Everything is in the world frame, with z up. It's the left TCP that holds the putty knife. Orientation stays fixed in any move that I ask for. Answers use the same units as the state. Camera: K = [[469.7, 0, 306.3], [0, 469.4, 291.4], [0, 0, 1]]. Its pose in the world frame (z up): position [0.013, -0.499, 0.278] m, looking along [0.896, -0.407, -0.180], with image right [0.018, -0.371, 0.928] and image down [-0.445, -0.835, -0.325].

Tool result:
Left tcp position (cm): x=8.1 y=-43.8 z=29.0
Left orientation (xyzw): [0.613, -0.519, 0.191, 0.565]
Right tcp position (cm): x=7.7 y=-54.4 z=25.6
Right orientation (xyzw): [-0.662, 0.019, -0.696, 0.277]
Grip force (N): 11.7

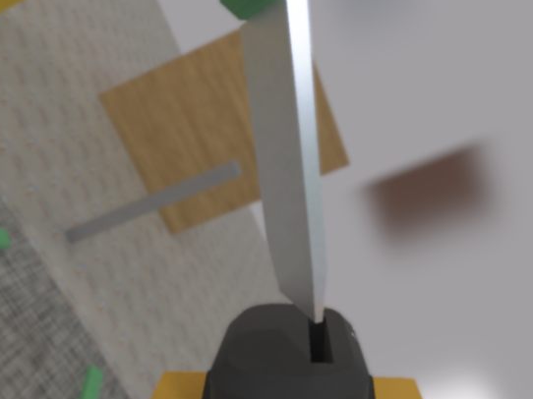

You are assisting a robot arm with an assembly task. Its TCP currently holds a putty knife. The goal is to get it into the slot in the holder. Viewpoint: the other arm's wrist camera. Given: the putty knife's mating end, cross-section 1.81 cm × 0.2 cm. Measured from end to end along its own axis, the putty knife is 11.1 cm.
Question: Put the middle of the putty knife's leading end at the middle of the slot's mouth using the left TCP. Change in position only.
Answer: x=0.2 y=-0.7 z=0.0
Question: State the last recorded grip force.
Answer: 11.7 N
